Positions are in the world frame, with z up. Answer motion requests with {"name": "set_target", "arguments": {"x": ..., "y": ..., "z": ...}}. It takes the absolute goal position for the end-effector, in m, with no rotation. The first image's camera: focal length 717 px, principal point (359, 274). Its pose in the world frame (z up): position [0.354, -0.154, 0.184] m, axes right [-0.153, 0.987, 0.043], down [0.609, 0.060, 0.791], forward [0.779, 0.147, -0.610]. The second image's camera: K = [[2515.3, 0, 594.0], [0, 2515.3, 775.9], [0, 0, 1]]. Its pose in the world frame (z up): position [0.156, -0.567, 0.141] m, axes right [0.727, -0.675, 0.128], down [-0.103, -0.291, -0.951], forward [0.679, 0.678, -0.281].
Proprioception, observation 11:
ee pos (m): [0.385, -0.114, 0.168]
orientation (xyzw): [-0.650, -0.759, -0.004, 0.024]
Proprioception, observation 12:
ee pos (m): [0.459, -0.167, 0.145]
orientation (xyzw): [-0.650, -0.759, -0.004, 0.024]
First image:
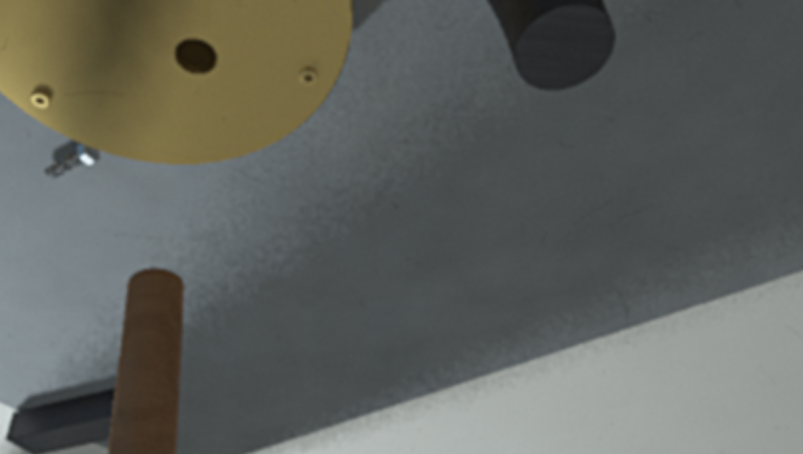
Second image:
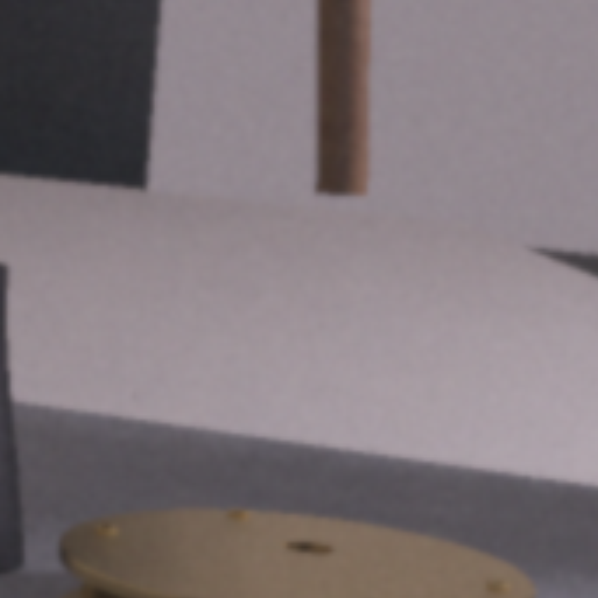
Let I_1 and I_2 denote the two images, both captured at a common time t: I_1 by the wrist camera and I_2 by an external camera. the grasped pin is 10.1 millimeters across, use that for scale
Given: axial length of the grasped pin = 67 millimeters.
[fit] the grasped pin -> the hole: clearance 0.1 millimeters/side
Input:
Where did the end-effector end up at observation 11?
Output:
[0.385, -0.114, 0.168]
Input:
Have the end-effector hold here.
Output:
{"name": "set_target", "arguments": {"x": 0.459, "y": -0.167, "z": 0.145}}
